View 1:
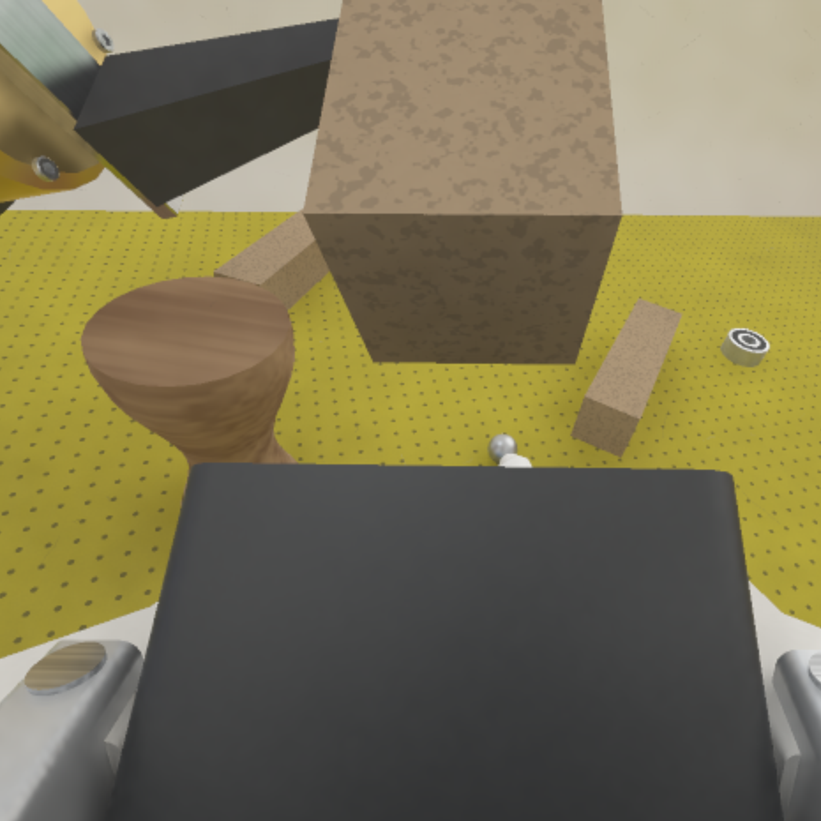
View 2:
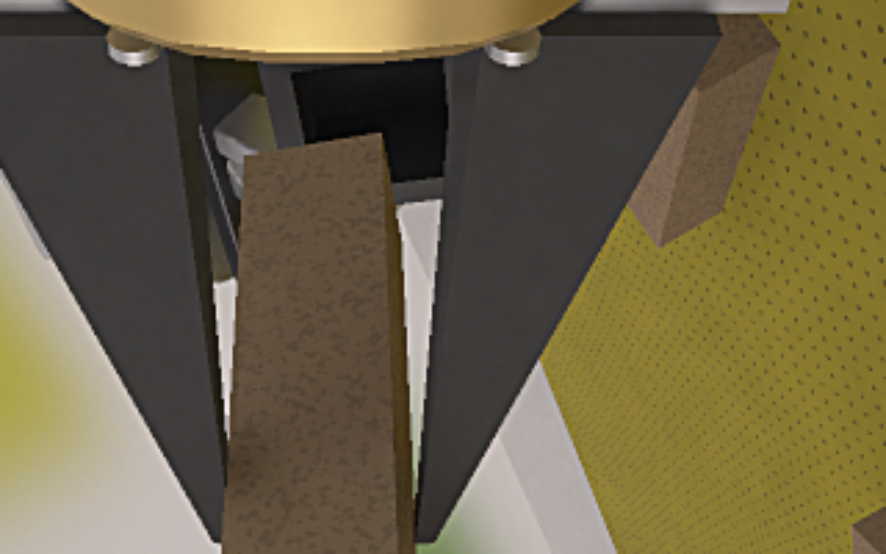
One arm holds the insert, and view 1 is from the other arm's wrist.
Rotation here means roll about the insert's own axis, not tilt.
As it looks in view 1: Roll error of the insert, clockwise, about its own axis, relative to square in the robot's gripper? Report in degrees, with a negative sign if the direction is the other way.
11
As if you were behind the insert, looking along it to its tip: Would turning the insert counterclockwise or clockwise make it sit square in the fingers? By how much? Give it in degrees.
clockwise, 11 degrees
